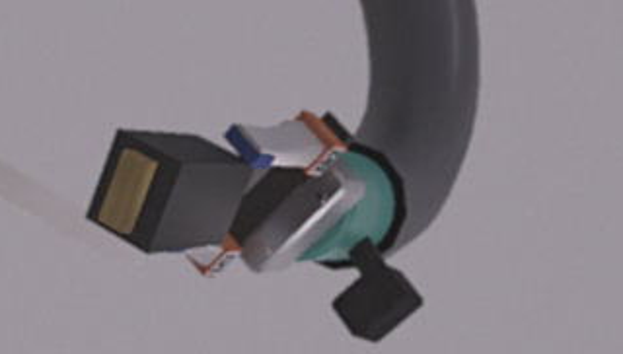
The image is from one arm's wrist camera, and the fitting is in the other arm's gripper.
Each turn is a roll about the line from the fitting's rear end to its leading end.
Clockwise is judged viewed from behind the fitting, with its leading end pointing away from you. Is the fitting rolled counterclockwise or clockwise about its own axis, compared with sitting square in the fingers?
Clockwise
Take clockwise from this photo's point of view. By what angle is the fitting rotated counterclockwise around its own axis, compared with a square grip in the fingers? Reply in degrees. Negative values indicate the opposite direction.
20.8
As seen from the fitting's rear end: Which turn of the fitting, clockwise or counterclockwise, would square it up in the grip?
Counterclockwise
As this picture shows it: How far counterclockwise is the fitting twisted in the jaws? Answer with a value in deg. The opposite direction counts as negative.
20.8
